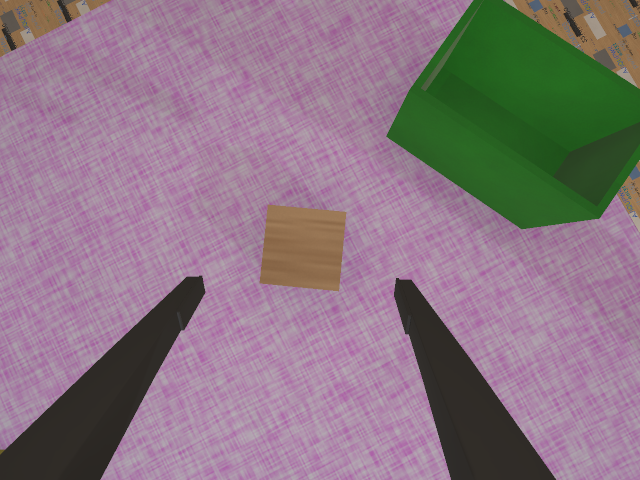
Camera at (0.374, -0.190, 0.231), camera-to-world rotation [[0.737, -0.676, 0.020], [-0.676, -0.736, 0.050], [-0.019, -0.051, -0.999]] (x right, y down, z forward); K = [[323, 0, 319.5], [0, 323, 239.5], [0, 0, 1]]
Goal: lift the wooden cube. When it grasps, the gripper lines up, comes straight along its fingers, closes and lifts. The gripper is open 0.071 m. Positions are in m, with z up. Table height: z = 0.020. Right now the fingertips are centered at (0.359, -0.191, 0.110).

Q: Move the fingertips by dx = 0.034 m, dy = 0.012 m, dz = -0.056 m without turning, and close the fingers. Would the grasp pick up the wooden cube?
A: No

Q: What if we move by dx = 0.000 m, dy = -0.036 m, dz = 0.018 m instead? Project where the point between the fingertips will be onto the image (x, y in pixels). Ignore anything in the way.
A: (372, 376)

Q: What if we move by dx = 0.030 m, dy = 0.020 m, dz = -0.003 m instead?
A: (322, 194)

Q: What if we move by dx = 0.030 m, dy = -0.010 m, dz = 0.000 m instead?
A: (376, 250)

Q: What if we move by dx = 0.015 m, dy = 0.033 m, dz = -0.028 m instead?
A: (279, 204)
